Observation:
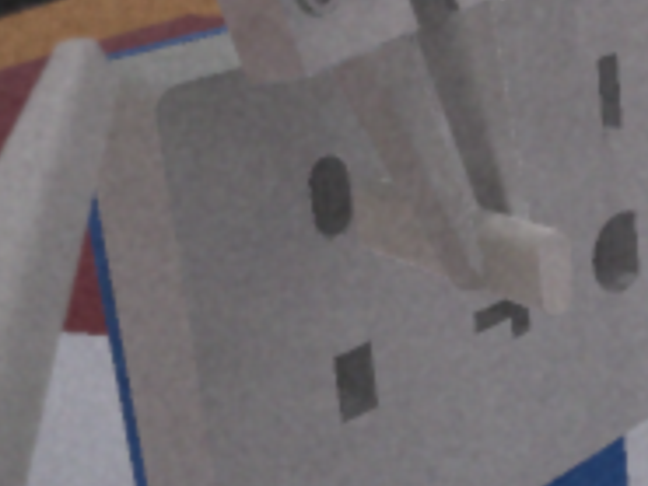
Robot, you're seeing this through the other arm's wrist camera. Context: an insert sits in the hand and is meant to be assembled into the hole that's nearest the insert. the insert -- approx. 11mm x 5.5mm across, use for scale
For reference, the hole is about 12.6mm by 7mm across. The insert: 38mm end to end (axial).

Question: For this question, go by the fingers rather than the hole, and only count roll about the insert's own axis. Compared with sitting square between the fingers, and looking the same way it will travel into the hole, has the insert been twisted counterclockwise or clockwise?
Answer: clockwise
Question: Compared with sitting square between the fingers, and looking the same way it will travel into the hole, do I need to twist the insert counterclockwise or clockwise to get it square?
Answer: counterclockwise
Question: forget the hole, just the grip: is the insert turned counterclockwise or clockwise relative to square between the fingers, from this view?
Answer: clockwise
